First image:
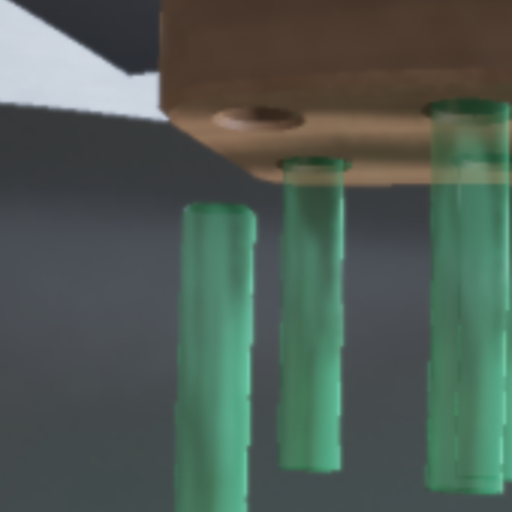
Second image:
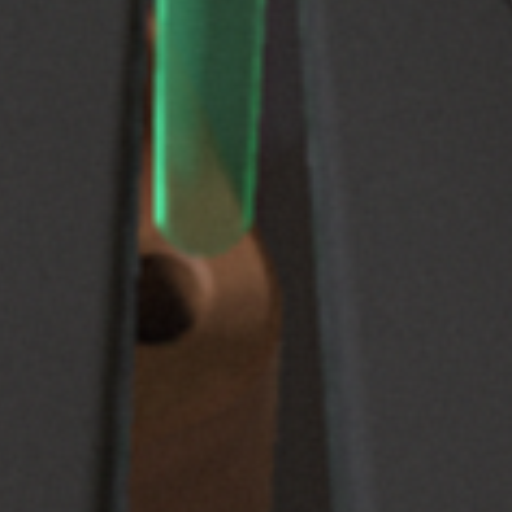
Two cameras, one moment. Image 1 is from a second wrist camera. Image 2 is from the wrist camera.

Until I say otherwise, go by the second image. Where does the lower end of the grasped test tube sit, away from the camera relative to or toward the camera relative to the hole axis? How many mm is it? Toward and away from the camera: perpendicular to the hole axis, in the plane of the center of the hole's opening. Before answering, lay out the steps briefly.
The second image: tip at (203, 217), hole at (153, 292)
The first image: tip at (218, 208), hole at (258, 120)
Let g be the gap along the axis, d the offset away from the second image's camera, and s the offset to the right in the second image
s ≈ 4.5 mm
In the second image it looks 5.8 mm out along the axis: 0.51 g + 0.86 d - 0.02 s = 5.8
In the first image it looks 10.6 mm out along the axis: 0.96 g + 0.27 d - 0.01 s = 10.6
Solving: g = 11.0 mm, d = 0.3 mm
So: Away, 0.3 mm

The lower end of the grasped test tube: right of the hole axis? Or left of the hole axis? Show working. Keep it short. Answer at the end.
Tip at (203, 217), hole at (153, 292)
Gap along the axis ≈ 10.9 mm
Pushed straight in, it lands at (202, 286)
Its miss has a component of 48.8 px right
Scale that way ≈ 10.92 px/mm
Offset = 48.8 / 10.92 = 4.5 mm
So: Right

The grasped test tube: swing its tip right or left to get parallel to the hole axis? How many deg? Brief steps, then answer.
Tip at (203, 217)
20 mm back along its center line: (208, 75)
If it were straight, that would be at (205, 75)
The difference has a component of 2.9 px right
At about 12.21 px/mm, that's 2.9 / 12.21 = 0.2 mm
Its back end leans asin(0.2 / 20) = 1° that way, so its tip points left
So: Right, 1 degree
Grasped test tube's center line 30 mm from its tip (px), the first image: (211, 462)
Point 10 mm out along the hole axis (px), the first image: (257, 201)
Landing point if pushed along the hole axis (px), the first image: (220, 120)

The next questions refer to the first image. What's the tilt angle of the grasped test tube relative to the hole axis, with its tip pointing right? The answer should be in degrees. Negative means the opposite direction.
1
